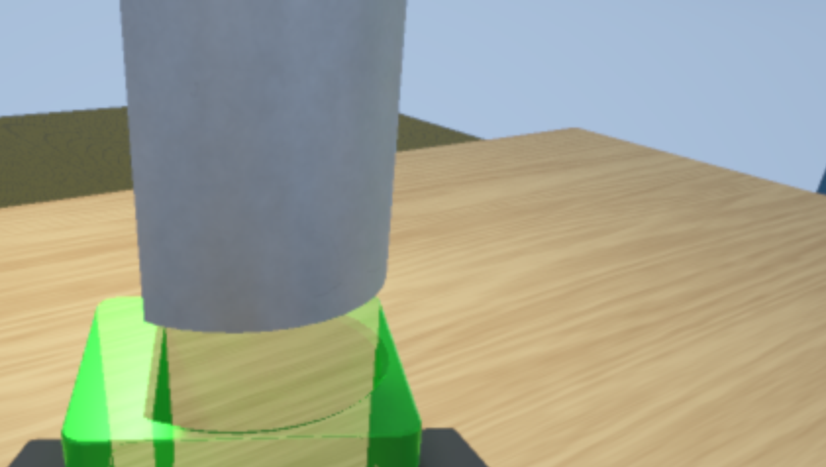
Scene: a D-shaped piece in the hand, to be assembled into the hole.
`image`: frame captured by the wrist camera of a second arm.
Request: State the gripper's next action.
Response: It's lined up and straight, so push it straight in.
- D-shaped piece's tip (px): (236, 269)
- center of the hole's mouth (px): (239, 355)
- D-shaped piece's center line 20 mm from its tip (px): (234, 118)
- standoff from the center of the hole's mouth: 13 mm
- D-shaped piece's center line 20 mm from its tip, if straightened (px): (232, 118)
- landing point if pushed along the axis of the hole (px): (239, 355)
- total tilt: 1°
